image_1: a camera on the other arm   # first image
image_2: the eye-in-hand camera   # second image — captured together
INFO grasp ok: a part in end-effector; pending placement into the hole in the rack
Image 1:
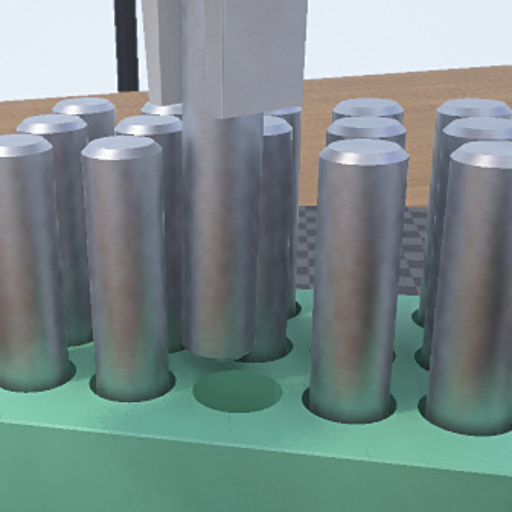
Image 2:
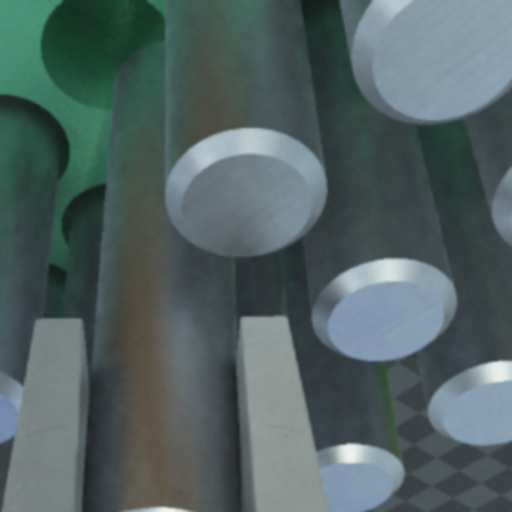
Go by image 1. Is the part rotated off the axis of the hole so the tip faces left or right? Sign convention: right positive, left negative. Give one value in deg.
-1
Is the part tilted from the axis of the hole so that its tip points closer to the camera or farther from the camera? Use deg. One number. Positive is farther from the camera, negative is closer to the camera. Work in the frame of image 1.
0
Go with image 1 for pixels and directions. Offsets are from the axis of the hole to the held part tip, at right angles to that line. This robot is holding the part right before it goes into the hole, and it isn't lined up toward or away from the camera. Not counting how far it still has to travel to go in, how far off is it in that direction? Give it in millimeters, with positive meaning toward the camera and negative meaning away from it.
-10.2 mm
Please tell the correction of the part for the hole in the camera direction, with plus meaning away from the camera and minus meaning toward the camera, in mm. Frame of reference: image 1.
-10.2 mm
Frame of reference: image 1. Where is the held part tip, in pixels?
(218, 348)
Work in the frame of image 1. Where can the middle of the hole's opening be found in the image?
(237, 390)
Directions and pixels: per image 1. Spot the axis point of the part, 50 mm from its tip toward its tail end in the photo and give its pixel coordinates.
(221, 168)
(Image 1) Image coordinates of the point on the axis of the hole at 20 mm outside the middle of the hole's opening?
(237, 321)
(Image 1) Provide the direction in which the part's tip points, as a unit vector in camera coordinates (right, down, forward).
[0.02, 0.92, 0.38]
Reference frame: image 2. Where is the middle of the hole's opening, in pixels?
(107, 51)
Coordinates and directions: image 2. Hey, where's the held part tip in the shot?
(171, 85)
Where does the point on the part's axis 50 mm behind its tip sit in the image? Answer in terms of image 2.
(166, 294)
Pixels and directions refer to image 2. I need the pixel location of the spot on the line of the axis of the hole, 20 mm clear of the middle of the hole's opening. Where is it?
(103, 121)
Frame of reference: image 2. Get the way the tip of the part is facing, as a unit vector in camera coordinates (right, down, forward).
[0.01, -0.81, 0.59]
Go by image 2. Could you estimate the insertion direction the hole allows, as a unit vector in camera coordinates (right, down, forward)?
[0.00, -0.80, 0.60]
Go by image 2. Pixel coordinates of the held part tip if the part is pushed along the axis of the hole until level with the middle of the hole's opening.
(171, 61)
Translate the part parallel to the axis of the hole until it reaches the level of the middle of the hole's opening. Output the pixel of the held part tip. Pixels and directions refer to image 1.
(218, 372)
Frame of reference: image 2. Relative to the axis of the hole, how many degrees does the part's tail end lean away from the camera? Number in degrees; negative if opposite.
+1
